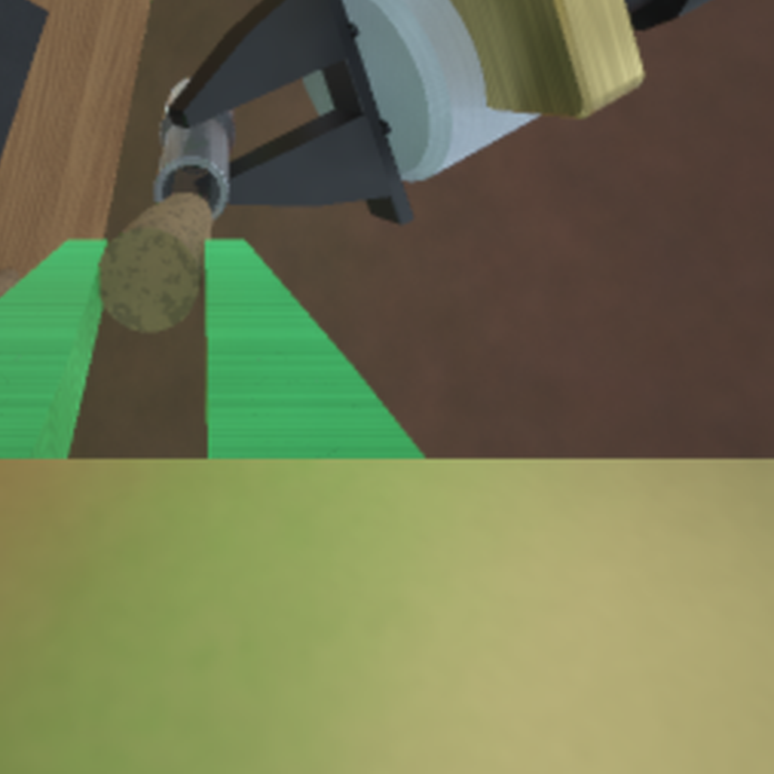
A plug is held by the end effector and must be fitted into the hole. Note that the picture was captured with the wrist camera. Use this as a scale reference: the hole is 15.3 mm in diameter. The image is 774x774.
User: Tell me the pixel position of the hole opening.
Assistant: (191, 192)
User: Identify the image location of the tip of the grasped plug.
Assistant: (185, 219)
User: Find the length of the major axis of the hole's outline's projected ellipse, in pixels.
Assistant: 58 px
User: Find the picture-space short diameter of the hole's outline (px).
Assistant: 55 px
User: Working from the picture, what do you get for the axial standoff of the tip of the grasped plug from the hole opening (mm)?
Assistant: 38 mm
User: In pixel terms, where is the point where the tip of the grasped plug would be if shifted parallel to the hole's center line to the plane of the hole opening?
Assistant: (191, 164)
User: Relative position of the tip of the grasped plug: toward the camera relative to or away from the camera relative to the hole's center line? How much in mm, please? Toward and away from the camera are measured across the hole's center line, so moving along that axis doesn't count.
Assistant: Toward, 8 mm
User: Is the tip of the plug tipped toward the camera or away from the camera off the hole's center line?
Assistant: Away
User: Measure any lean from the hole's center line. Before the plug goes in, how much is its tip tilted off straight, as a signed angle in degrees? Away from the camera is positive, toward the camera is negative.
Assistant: +9°
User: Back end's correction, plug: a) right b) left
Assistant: a
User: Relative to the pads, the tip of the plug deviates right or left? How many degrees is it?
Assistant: Right, 6°
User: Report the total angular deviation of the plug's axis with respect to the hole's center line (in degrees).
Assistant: 11°
